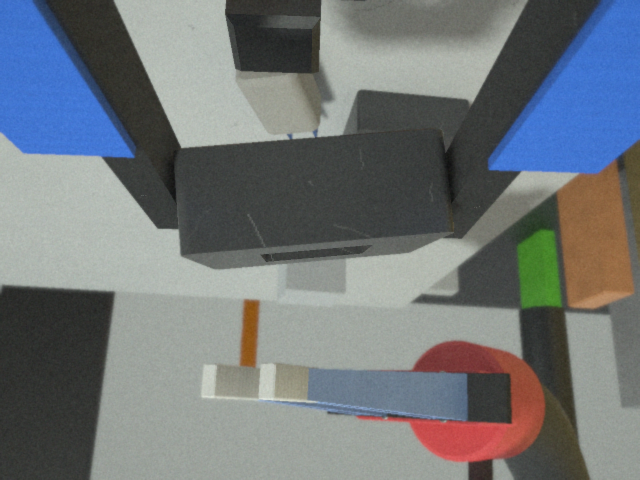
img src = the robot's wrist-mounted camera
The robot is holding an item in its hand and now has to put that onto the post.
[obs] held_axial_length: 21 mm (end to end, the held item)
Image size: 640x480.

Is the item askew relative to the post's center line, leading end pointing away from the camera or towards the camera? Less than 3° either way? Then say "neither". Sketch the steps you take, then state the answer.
If it were straight, the item would be seen about 65° from end-on
It's seen about 78° from end-on
Its back end leans 78 - 65 = 13° away from the camera, so its leading end points towards the camera
Answer: towards
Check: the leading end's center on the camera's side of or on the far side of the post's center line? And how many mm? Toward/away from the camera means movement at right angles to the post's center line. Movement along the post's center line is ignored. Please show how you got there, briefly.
Leading end at (307, 167), post at (274, 51)
Gap along the axis ≈ 31.3 mm
Pushed straight on, it lands at (311, 54)
Its miss has a component of 1.0 px away from the camera
Scale that way ≈ 2.37 px/mm
Offset = 1.0 / 2.37 = 0.4 mm
Answer: 0.4 mm to the far side
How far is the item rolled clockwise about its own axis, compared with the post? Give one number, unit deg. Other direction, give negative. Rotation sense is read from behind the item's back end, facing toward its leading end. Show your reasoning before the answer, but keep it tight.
Across its leading end, its midline runs from (193, 176) to (419, 157)
Matched to the post, that would run from (194, 176) to (419, 157)
So it's rolled about 0°
Answer: 0
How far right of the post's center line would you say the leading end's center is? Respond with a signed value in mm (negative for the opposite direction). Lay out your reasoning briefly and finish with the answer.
Leading end at (307, 167), post at (274, 51)
Gap along the axis ≈ 31.3 mm
Pushed straight on, it lands at (311, 54)
Its miss has a component of 37.0 px right
Scale that way ≈ 3.96 px/mm
Offset = 37.0 / 3.96 = 9.3 mm
Answer: 9.3
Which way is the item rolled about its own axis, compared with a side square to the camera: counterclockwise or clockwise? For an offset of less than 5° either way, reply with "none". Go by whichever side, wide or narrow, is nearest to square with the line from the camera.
none
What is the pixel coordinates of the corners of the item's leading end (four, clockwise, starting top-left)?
(170, 148), (445, 126), (401, 179), (210, 195)
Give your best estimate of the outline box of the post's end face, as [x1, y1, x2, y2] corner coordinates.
[233, 26, 312, 73]
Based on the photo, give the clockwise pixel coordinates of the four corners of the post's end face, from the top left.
(233, 26), (312, 29), (311, 73), (241, 71)
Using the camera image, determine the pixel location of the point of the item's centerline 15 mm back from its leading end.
(313, 229)
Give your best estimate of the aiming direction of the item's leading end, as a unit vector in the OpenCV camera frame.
[-0.09, -0.99, 0.10]
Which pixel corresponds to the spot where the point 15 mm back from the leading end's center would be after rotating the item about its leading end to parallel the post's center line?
(305, 226)
